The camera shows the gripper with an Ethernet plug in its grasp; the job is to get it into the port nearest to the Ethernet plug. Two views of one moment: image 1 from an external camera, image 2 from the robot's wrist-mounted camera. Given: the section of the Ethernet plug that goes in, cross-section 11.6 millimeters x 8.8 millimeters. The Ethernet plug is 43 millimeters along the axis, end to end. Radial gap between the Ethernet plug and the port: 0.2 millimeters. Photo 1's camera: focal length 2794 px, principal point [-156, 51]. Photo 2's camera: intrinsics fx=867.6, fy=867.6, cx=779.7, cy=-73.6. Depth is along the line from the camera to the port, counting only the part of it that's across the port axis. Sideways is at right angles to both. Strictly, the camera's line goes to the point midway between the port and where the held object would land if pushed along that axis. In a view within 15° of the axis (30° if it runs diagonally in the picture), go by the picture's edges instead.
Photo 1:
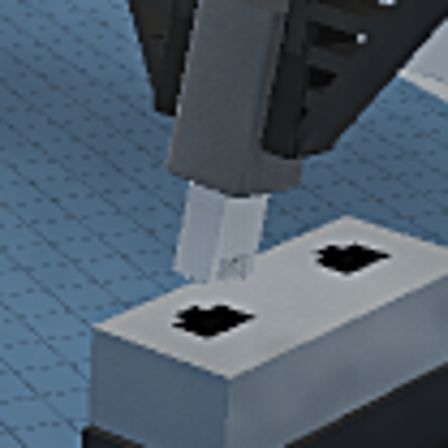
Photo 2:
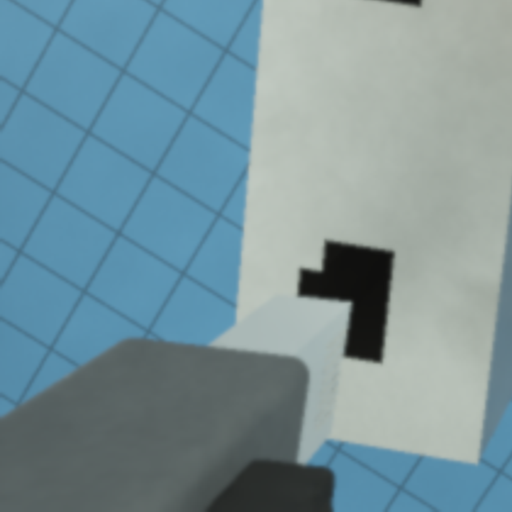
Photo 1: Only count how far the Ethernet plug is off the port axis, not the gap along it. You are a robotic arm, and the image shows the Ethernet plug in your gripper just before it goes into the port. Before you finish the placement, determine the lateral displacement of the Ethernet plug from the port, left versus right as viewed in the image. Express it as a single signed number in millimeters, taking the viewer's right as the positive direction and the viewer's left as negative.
-1 mm
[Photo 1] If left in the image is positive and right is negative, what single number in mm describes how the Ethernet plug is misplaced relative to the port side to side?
+1 mm
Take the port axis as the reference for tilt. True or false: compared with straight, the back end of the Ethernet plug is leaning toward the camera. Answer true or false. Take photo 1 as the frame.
false
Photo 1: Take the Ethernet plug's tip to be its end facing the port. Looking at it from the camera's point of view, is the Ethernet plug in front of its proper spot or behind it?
front
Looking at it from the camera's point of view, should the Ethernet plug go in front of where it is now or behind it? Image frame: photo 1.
behind
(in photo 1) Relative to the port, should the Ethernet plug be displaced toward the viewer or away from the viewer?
Away from the viewer
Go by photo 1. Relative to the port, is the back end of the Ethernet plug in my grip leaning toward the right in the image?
Yes
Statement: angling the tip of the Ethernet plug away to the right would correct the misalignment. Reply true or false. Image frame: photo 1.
true
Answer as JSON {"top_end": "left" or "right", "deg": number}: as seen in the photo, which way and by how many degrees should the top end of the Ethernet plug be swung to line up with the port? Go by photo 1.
{"top_end": "left", "deg": 7}
